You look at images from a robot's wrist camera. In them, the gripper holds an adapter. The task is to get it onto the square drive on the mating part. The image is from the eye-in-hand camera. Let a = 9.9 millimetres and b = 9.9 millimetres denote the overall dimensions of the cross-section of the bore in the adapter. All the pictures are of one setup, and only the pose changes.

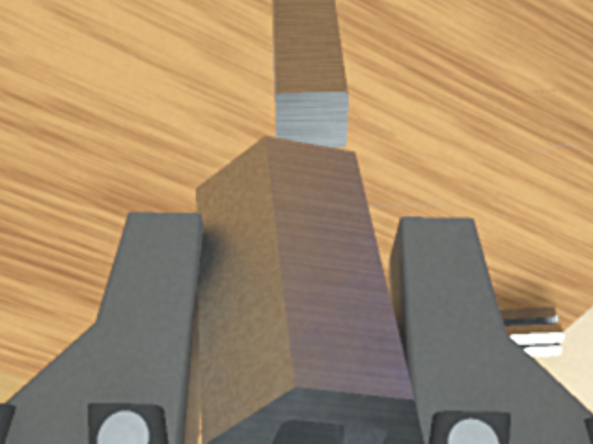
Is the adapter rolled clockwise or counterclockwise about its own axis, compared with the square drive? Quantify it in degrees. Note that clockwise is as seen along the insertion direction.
clockwise, 18°

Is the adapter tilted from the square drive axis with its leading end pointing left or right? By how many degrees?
left, 4°

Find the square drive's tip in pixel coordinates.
(311, 121)

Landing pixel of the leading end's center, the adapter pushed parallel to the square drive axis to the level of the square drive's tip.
(281, 122)

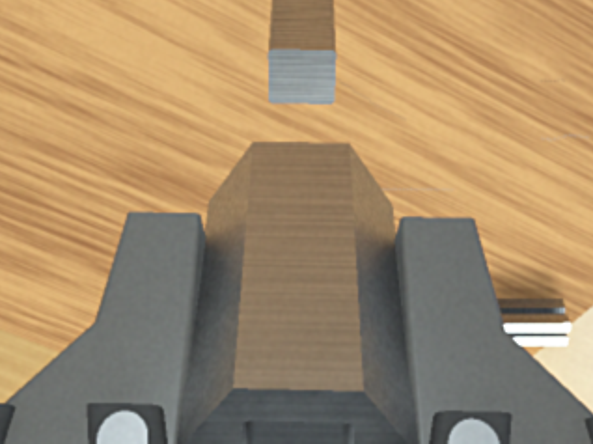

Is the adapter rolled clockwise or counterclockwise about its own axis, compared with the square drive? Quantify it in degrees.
0°

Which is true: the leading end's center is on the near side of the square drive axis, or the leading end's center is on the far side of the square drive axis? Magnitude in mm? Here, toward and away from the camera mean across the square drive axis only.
0.0 mm

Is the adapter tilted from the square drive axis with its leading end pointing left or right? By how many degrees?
0°

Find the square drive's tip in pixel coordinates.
(301, 77)

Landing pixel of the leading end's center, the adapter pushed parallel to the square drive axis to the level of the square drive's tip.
(301, 77)

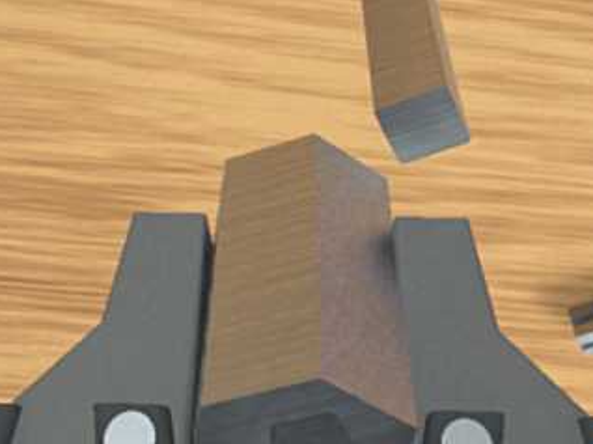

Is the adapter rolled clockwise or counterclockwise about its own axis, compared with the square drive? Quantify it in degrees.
clockwise, 3°

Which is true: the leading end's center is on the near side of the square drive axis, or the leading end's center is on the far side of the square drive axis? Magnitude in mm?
far side, 3.8 mm

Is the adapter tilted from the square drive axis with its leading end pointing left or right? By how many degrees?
0°

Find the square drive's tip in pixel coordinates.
(422, 126)

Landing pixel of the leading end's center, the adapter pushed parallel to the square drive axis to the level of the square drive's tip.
(299, 159)

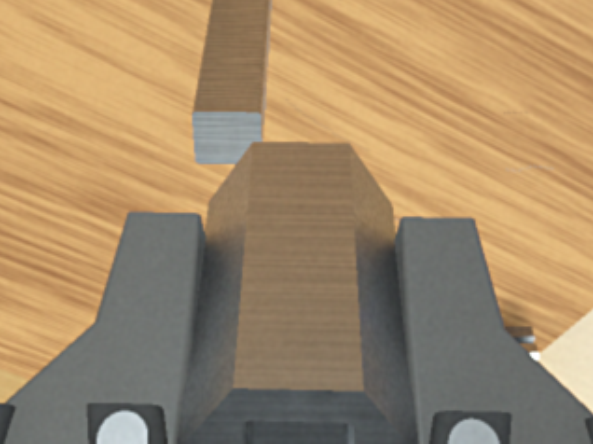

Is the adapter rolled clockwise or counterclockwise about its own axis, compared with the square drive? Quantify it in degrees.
0°

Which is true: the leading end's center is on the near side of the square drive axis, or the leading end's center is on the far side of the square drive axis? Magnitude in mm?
near side, 6.6 mm

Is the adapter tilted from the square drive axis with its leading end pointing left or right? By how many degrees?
0°

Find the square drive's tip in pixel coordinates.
(227, 138)

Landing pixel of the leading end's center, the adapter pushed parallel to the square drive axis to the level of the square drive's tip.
(301, 106)

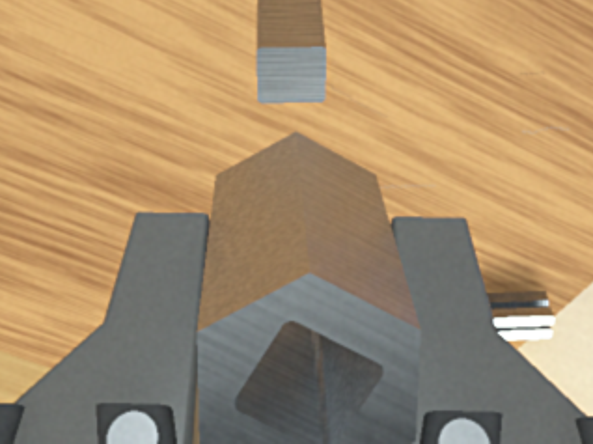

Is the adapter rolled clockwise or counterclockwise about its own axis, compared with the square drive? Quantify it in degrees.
clockwise, 31°

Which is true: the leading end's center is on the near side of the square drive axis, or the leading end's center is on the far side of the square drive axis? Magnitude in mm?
far side, 4.4 mm

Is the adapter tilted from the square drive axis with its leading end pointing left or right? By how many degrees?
left, 1°

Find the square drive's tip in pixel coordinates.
(291, 75)

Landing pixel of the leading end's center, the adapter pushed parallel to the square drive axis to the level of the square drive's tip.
(290, 100)

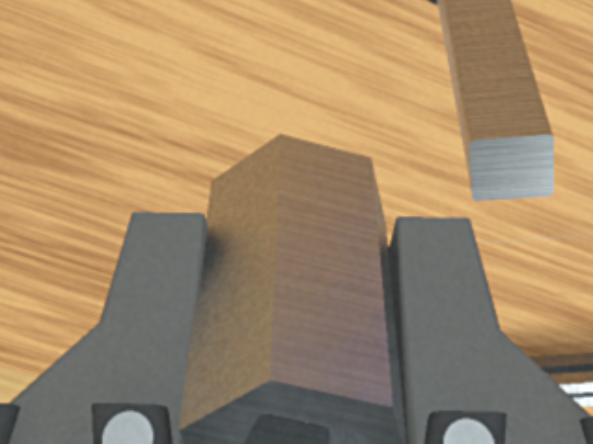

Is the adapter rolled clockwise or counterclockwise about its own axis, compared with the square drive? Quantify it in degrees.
clockwise, 26°

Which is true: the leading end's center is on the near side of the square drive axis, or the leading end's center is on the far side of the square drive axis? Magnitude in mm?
far side, 1.0 mm

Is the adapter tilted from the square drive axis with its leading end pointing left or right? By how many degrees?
left, 1°

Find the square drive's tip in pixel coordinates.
(512, 168)

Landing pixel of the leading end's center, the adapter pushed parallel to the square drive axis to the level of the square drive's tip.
(300, 189)

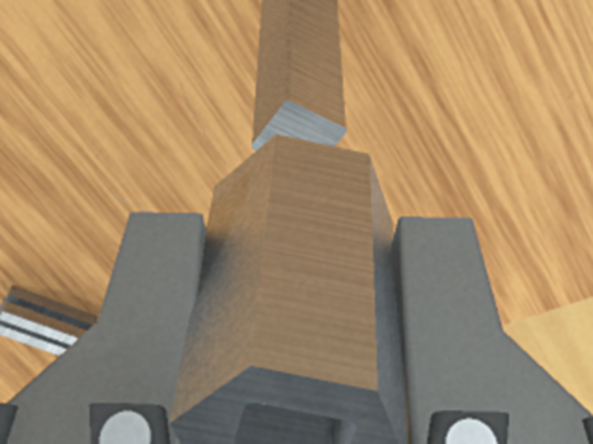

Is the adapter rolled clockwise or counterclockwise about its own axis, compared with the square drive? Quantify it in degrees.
counterclockwise, 19°

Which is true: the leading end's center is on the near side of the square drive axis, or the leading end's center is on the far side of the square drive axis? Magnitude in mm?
near side, 1.2 mm

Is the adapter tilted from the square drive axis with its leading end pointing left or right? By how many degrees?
right, 3°

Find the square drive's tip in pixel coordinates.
(298, 138)

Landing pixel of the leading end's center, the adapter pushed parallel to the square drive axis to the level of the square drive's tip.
(303, 131)

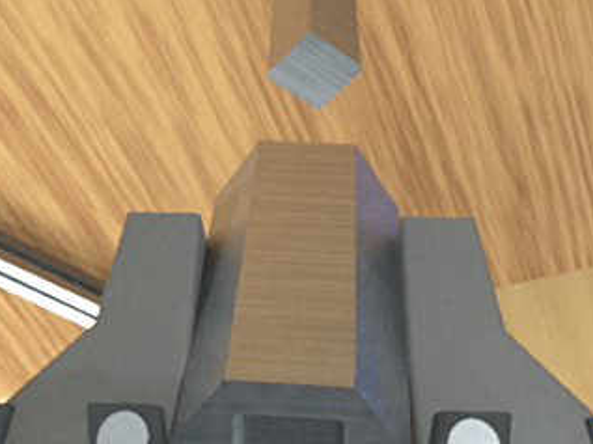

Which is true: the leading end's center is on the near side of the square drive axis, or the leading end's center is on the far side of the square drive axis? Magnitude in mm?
far side, 4.1 mm

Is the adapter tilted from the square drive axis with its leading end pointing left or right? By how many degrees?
right, 3°

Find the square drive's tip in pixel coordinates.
(314, 71)

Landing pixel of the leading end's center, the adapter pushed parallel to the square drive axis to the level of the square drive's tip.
(306, 95)
